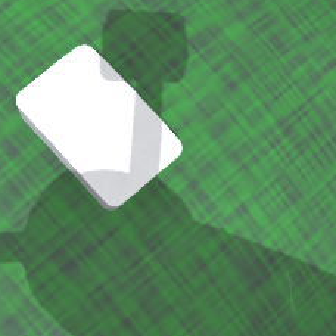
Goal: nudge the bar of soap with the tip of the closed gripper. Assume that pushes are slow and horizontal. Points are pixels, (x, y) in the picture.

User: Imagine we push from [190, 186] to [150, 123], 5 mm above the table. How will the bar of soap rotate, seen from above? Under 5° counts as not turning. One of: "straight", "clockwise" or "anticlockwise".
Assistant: anticlockwise
